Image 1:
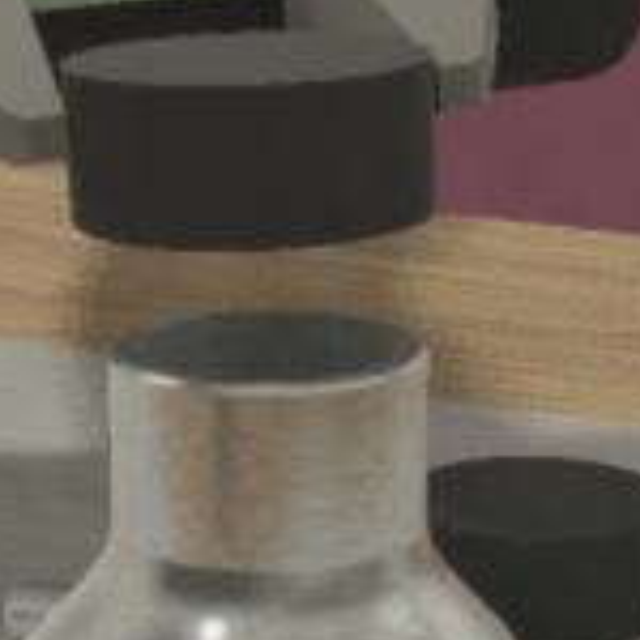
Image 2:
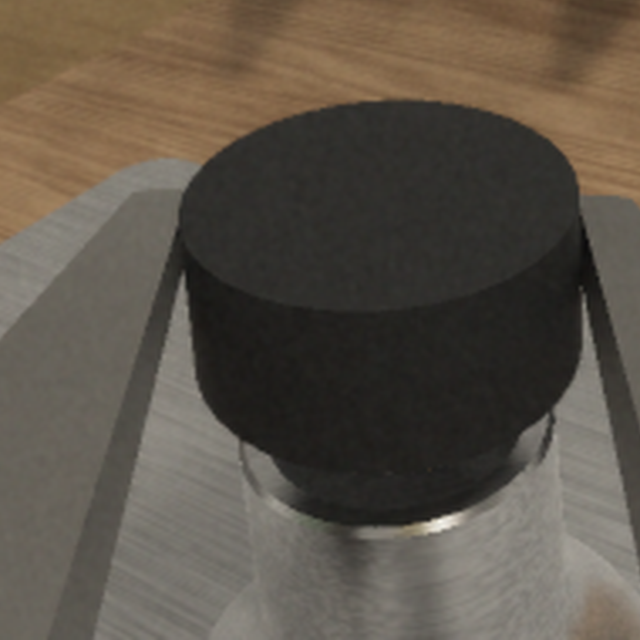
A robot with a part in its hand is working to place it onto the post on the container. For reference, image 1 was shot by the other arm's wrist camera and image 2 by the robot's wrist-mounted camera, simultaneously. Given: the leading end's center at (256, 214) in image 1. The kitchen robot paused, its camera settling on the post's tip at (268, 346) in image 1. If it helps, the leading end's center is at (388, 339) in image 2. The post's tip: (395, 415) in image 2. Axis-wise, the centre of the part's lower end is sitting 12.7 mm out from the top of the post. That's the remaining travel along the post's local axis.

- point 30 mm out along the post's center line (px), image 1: (266, 55)
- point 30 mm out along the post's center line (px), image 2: (367, 154)
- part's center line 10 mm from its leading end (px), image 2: (383, 249)
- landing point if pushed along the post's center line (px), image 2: (401, 449)
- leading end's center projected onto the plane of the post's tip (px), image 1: (257, 333)

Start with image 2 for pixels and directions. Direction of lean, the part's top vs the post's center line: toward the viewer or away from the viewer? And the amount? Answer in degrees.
2° toward

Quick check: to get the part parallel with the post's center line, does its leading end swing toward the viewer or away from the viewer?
toward

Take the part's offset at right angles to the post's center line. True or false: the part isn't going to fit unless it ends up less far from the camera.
False

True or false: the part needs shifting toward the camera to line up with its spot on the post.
False

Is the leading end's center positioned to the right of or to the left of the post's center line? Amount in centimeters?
0.01 cm right

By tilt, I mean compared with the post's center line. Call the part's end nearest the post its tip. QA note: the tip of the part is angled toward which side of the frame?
Left

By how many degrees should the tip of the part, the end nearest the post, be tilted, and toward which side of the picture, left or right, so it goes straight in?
2° to the right

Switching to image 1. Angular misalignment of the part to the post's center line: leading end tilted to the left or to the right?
right

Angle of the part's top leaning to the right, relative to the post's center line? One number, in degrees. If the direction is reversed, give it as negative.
-2
